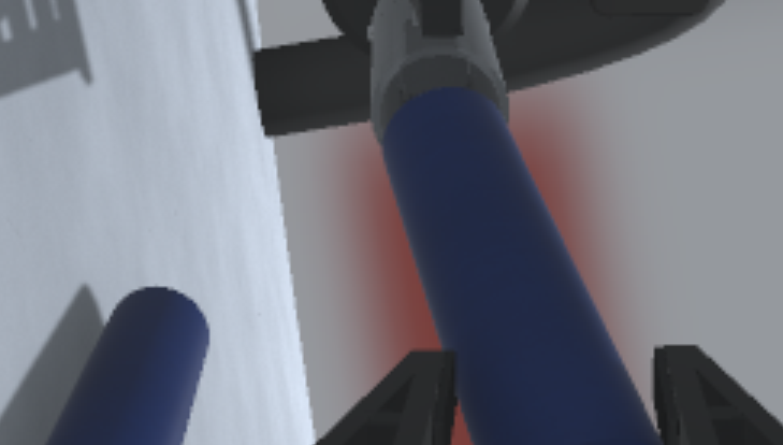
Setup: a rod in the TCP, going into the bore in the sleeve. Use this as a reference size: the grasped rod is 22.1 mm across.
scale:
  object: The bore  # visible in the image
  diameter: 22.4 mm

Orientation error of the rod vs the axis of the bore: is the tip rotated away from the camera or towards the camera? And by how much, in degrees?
9.8° towards
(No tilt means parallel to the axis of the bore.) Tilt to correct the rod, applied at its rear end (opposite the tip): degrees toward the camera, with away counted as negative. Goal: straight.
9.8°
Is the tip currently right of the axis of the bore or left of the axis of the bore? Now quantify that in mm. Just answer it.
0.1 mm right
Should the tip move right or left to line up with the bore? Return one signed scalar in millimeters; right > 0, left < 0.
-0.1
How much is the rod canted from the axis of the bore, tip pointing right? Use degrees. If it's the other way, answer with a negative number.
-7.3
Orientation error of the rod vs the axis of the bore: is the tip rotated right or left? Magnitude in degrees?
7.3° left
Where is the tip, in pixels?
(445, 143)
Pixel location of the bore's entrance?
(440, 112)
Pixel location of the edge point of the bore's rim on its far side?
(447, 168)
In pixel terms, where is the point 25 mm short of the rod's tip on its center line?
(476, 222)
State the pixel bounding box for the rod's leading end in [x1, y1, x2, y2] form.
[382, 87, 506, 198]
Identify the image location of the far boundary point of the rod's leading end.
(450, 196)
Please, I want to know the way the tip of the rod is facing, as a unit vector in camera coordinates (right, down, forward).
[-0.21, -0.44, 0.87]
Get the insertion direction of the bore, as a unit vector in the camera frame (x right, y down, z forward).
[-0.06, -0.30, 0.95]
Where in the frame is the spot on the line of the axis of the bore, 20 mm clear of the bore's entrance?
(445, 153)
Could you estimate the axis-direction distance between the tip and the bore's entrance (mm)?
15.3
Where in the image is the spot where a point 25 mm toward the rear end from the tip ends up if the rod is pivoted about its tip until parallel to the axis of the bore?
(452, 202)
